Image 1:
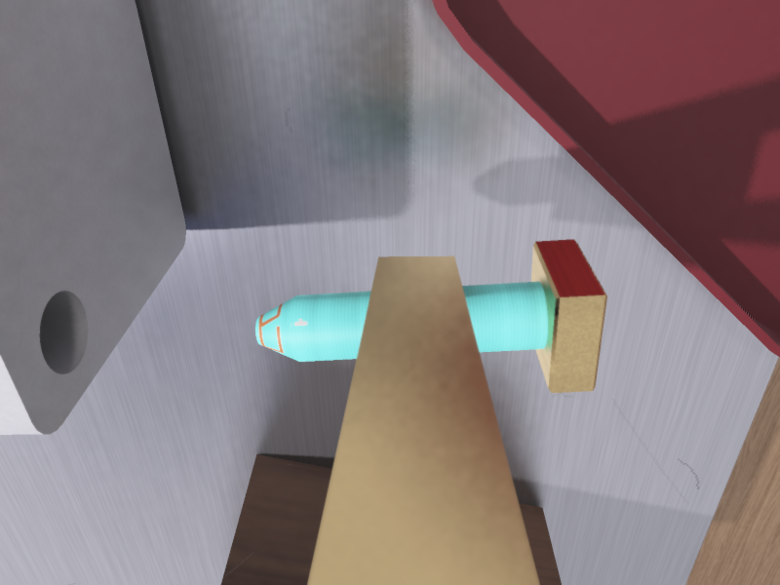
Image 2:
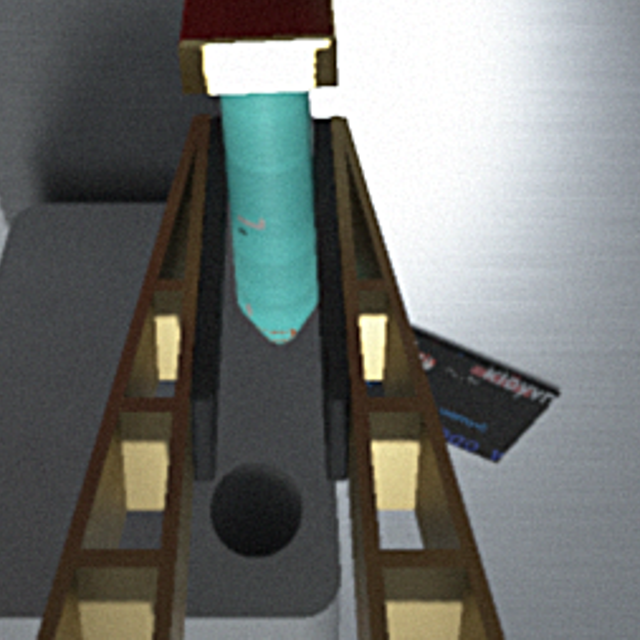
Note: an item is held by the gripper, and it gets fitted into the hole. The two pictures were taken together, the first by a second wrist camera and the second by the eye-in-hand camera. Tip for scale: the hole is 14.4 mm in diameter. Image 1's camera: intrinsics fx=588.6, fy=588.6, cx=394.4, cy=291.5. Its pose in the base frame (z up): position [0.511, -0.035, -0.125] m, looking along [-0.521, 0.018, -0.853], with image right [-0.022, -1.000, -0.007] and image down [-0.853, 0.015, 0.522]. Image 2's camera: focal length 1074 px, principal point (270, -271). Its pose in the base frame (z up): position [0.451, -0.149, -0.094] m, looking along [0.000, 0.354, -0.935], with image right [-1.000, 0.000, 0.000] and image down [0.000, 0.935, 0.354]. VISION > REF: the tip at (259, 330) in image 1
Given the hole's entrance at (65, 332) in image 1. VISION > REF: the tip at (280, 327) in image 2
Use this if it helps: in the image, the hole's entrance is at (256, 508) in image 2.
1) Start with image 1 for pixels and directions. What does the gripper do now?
Swing the item's tail end 2.3° toward the bottom of the picture, pivoting on its tip. Shift the item 6.2 mm to the near side. Then push it straight in.
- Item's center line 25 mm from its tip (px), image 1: (396, 323)
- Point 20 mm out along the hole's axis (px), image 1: (180, 330)
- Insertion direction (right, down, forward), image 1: [-1.00, 0.01, 0.02]
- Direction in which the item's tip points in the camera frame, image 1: [-1.00, 0.06, 0.05]
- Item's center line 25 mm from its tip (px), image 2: (272, 196)
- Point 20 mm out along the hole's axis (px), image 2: (255, 417)
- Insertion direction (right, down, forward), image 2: [0.00, 0.94, 0.35]
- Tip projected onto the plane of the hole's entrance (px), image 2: (279, 476)
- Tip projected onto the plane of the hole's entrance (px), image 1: (84, 332)
